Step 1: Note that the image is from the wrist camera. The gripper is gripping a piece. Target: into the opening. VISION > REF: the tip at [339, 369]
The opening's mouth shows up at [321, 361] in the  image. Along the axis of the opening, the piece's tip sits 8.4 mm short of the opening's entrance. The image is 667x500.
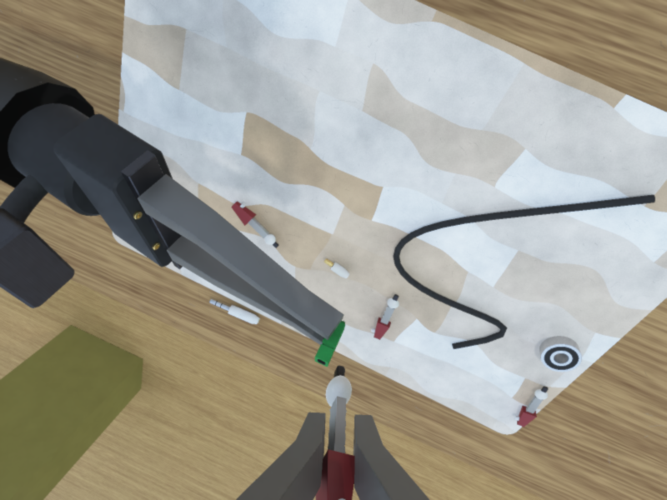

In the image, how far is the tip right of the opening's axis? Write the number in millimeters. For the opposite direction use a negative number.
9
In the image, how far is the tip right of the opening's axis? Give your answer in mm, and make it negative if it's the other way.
9
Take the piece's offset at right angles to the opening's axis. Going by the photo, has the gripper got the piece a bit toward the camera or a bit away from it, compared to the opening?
A bit toward the camera, 35 mm.
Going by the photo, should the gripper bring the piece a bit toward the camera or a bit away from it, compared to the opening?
A bit away from the camera, 35 mm.
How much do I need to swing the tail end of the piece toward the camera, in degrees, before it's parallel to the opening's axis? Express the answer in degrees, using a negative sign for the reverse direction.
-31
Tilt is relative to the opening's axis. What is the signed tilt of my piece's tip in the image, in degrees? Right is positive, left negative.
-15°
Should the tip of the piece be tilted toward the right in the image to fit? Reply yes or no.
yes
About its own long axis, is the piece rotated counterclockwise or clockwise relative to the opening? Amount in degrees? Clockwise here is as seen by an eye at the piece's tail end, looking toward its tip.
Unclear from this view: somewhere between 17° clockwise and 19° counterclockwise. A closer look or another angle would help.
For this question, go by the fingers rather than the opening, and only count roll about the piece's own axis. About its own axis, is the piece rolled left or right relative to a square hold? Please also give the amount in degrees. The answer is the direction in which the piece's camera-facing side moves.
Unclear from this view: somewhere between 0° and 37° right. A closer look or another angle would help.
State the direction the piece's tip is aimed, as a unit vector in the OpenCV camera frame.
[0.05, -0.52, 0.86]
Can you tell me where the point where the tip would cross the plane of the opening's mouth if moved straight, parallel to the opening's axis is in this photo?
[347, 351]
